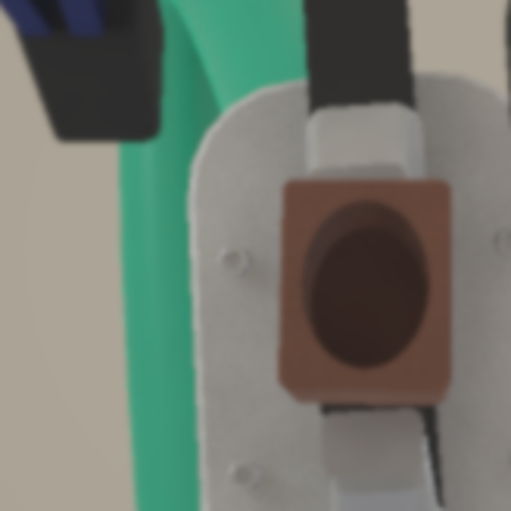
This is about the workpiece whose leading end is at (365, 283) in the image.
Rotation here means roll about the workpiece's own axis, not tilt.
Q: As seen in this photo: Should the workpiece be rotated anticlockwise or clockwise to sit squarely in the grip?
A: Anticlockwise
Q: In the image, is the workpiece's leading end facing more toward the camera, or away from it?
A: Toward
